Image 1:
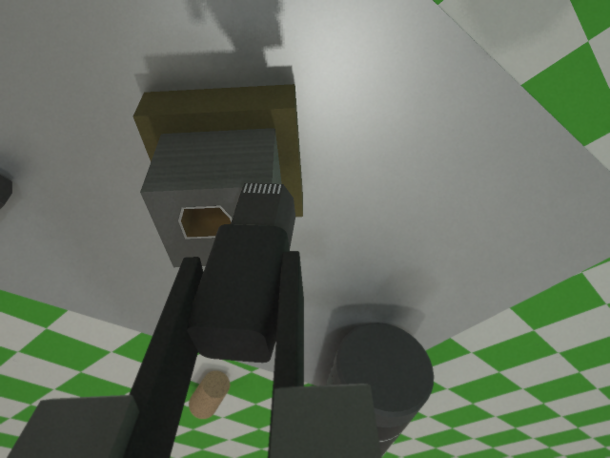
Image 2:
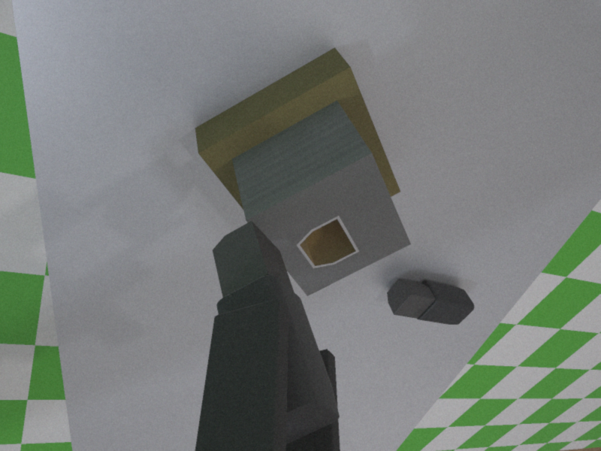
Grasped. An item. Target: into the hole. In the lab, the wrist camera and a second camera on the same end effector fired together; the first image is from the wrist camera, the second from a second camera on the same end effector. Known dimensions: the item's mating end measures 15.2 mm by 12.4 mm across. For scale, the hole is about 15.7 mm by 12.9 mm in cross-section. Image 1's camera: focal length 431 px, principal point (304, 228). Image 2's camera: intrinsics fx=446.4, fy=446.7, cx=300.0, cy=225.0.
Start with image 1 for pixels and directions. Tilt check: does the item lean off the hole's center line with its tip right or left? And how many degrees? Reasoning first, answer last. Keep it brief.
Tip at (266, 199)
30 mm back along its center line: (244, 289)
If it were straight, that would be at (261, 289)
The difference has a component of 16.5 px left
At about 4.35 px/mm, that's 16.5 / 4.35 = 3.8 mm
Its back end leans asin(3.8 / 30) = 7° that way, so its tip points right
=> right, 7°

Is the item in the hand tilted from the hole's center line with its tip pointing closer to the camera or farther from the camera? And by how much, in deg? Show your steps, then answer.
Tip at (266, 199)
30 mm back along its center line: (244, 289)
If it were straight, that would be at (261, 289)
The difference has a component of 3.0 px farther from the camera
At about 2.52 px/mm, that's 3.0 / 2.52 = 1.2 mm
Its back end leans asin(1.2 / 30) = 2° that way, so its tip points closer to the camera
=> closer, 2°

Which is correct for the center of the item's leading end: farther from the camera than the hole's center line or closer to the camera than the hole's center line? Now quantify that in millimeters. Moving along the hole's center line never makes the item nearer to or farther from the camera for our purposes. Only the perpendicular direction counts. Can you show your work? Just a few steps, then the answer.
Image 1: tip at (266, 199), hole at (206, 222)
Image 2: tip at (244, 247), hole at (327, 245)
Let g be the gap along the axis, d the offset away from image 1's camera, and s the offset to the right in image 1
s ≈ 16.7 mm
In image 1 it looks -9.4 mm out along the axis: 0.74 g + 0.67 d - 0.05 s = -9.4
In image 2 it looks -19.1 mm across the axis (right is positive): 0.99 d + 0.13 s = -19.1
Solving: g = 7.9 mm, d = -21.5 mm
=> closer, 21.5 mm

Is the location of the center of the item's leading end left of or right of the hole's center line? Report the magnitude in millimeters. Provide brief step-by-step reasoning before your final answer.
Tip at (266, 199), hole at (206, 222)
Gap along the axis ≈ 8.2 mm
Pushed straight in, it lands at (268, 180)
Its miss has a component of 55.5 px right
Scale that way ≈ 3.32 px/mm
Offset = 55.5 / 3.32 = 16.7 mm
=> right, 16.7 mm

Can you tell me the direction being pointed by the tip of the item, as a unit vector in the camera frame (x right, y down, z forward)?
[0.12, -0.74, 0.67]

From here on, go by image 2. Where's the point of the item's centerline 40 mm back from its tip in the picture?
(289, 404)

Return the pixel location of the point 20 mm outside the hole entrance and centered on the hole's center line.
(348, 298)

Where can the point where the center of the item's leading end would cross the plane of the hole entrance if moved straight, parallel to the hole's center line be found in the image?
(240, 226)

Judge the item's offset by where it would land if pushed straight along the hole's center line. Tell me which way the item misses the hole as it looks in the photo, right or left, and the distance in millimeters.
Left, 21.1 millimeters

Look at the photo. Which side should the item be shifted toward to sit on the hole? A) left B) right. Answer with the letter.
B
